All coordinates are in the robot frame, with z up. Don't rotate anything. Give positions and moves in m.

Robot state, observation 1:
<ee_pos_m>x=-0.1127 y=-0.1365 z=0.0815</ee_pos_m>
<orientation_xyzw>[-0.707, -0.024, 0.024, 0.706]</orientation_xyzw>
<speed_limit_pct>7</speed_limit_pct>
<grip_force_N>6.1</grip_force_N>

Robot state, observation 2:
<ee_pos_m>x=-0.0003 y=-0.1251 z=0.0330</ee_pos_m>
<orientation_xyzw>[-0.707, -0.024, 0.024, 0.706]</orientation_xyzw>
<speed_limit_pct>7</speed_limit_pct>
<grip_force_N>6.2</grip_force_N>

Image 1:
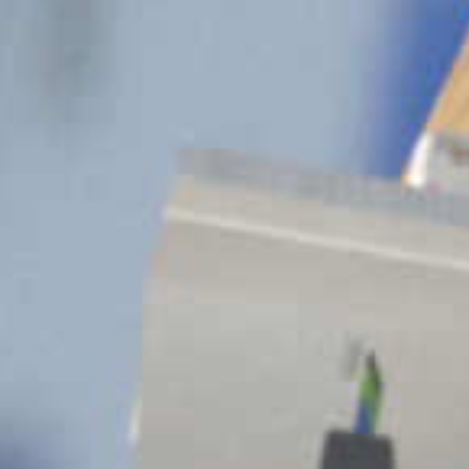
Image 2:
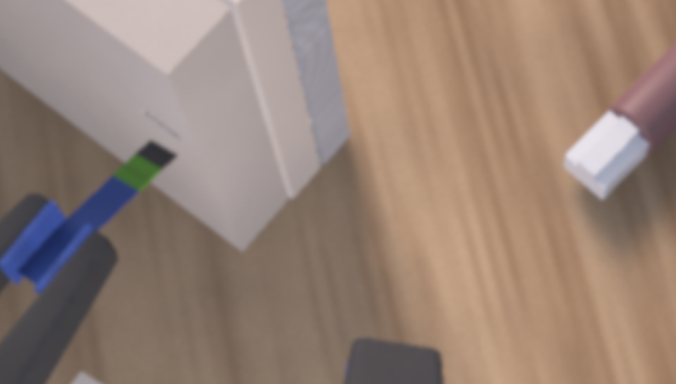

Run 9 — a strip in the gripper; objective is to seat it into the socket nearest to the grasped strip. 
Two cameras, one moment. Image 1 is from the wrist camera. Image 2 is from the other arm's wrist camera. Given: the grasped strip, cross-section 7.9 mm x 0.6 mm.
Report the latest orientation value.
[-0.707, -0.024, 0.024, 0.706]

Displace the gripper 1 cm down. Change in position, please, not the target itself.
x=0.0000 y=0.0000 z=-0.0100
